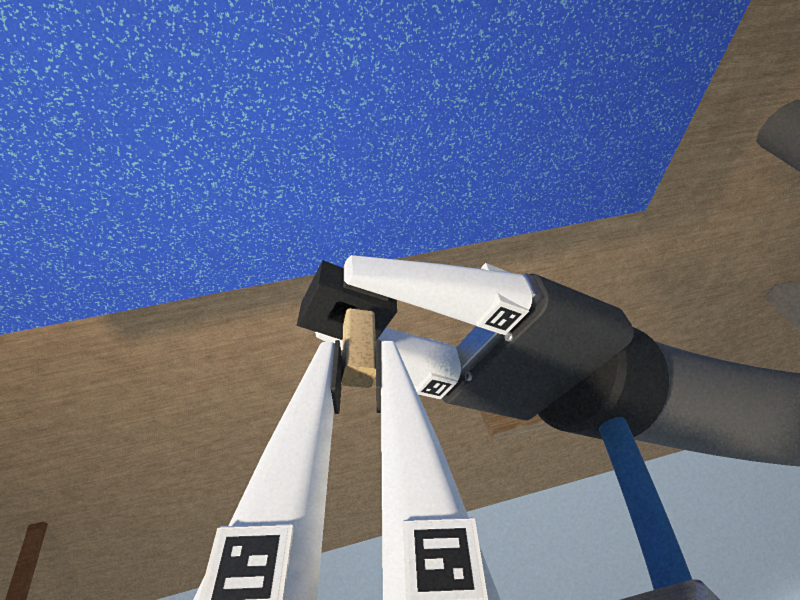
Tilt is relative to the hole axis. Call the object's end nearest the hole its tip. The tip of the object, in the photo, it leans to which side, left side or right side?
left
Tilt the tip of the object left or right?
Right
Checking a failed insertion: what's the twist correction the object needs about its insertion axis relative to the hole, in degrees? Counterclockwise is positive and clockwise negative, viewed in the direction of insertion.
-14°
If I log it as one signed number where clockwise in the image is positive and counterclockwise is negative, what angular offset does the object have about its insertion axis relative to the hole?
-14°
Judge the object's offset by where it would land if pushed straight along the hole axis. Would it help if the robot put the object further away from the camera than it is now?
Yes
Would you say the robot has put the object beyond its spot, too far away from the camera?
No
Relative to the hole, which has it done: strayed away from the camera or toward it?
toward
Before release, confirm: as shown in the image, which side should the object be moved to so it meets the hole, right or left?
Left
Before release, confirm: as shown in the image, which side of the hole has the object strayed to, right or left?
Right
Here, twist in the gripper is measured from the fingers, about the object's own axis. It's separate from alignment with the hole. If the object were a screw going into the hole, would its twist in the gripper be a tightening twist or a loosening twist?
It would be a tightening twist of 13 degrees.
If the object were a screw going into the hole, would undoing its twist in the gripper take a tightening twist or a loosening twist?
It would take a loosening twist of 13 degrees.
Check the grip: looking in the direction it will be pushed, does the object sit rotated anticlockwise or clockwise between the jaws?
It sits rotated clockwise between the jaws.
